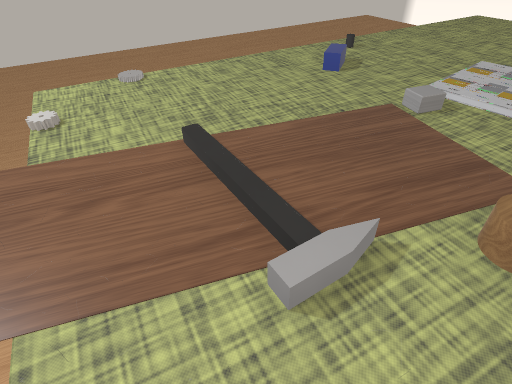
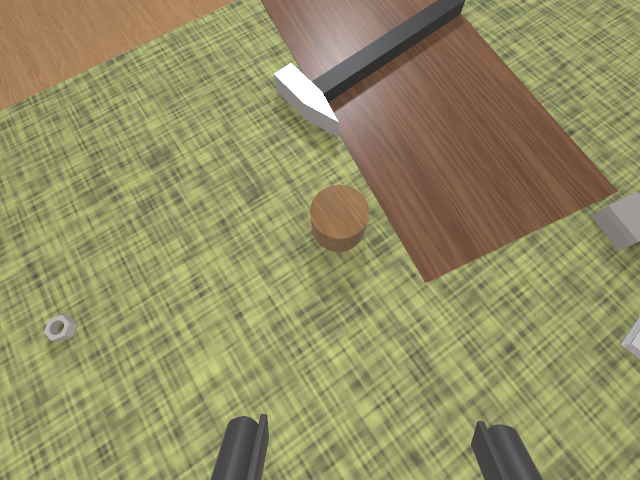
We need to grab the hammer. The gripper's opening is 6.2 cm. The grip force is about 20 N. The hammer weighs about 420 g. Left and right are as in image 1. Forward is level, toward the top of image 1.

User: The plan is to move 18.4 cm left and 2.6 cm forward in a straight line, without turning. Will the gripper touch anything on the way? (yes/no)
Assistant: no
